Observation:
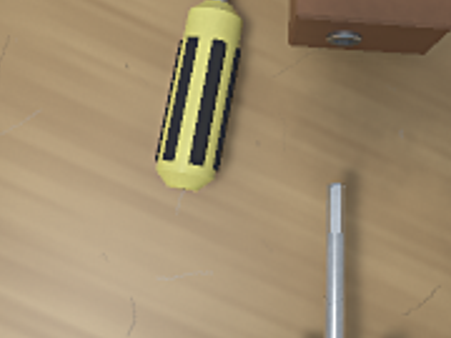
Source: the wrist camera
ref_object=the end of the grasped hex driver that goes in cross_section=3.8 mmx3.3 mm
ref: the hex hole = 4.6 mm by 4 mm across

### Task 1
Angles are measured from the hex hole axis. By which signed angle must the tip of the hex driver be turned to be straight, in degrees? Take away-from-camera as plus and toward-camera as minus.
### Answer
-6°
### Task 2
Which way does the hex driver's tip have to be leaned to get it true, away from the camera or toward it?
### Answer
Toward
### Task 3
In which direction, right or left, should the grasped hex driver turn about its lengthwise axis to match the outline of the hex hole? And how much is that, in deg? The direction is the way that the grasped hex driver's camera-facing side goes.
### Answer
Unclear from this view: probably between 48° left and 15° right. I'd look again from closer, or from another side.
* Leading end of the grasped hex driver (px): (335, 184)
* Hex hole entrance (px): (344, 41)
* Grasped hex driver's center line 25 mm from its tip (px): (334, 313)
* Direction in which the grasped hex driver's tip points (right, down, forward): [0.01, -0.95, 0.30]
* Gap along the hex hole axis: 31.0 mm
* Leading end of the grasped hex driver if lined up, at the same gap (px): (340, 185)
